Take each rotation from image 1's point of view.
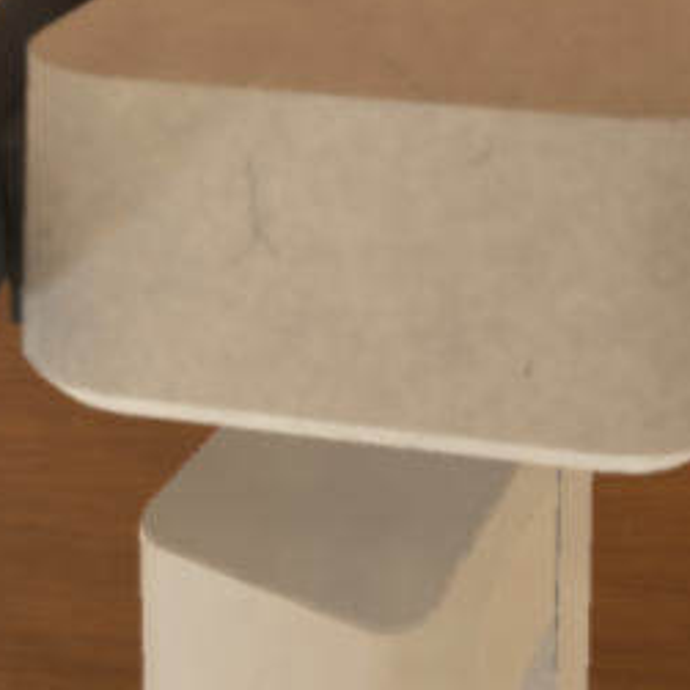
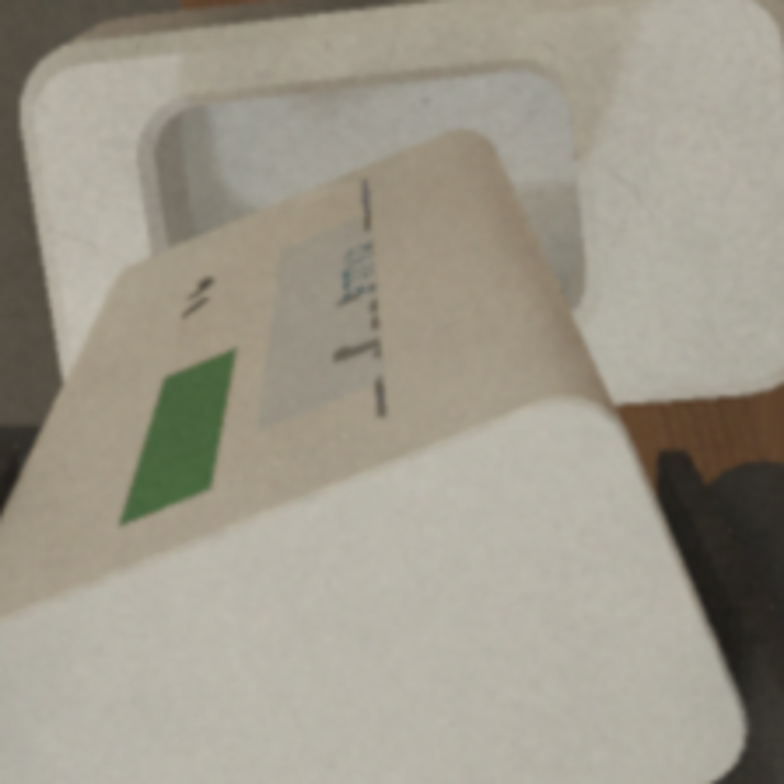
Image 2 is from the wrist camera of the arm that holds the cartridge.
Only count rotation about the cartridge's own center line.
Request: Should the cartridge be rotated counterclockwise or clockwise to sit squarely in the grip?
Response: Counterclockwise
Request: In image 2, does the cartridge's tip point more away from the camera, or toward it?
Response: Away
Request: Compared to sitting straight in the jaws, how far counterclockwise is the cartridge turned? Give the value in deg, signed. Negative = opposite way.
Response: -24
